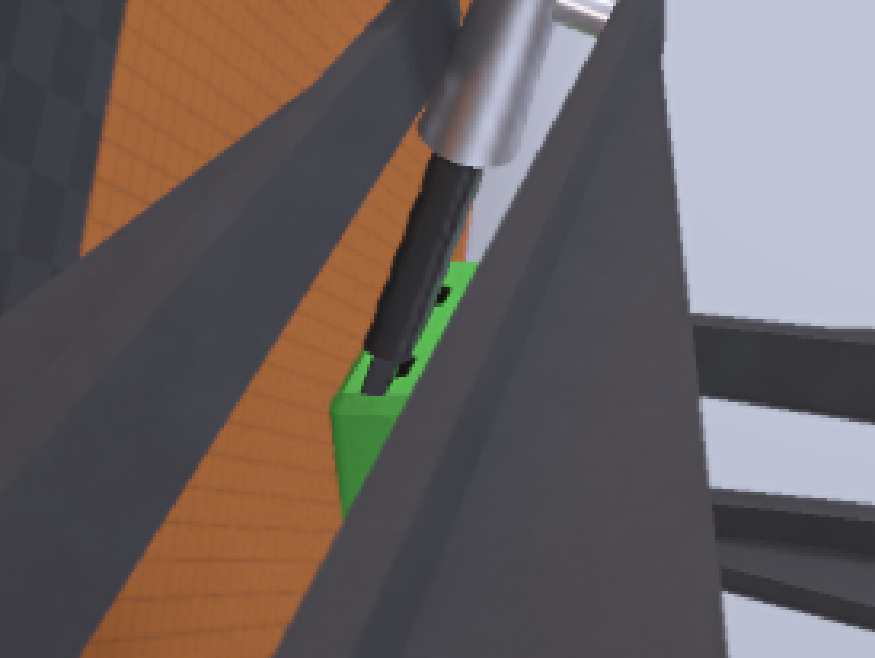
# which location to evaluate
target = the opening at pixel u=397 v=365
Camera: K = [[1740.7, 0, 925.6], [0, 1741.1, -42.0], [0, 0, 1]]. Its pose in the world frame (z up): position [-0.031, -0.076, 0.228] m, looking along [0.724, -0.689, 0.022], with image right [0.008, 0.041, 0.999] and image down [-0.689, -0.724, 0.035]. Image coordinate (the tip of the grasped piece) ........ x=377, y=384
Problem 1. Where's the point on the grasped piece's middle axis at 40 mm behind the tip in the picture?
x=497, y=58

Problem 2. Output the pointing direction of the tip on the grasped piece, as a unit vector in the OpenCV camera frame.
[-0.39, 0.86, 0.33]

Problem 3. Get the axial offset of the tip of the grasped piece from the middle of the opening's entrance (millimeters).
3 mm

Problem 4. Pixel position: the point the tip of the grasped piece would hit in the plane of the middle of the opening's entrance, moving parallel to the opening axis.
x=380, y=409

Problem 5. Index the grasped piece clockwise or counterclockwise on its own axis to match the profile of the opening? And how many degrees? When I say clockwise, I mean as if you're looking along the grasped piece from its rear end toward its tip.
Can't tell exactly from this view: somewhere between 21.0° clockwise and 9.0° counterclockwise. I'd look again from closer, or from another side.

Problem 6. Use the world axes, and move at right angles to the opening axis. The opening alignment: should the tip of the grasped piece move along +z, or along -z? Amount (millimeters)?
0 mm

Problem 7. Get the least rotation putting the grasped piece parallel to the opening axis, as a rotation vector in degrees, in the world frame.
[-20, 9, -1]

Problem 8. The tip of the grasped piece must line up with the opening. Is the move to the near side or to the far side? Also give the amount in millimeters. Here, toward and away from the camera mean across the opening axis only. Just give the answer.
far side, 8 mm

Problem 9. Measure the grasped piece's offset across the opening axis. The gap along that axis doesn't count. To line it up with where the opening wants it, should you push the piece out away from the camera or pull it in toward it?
Push out

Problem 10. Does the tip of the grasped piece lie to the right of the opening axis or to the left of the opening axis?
left

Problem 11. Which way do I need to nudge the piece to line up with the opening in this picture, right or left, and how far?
Right, 2 mm

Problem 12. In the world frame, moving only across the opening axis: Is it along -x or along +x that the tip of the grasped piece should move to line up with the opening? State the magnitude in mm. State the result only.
+x, 8 mm

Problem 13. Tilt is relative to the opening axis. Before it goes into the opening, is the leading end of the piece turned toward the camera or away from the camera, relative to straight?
away

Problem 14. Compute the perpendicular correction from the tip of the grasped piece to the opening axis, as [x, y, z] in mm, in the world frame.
[7.5, -3.3, -0.4]

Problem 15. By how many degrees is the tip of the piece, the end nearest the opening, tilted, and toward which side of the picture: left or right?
20.2° to the left
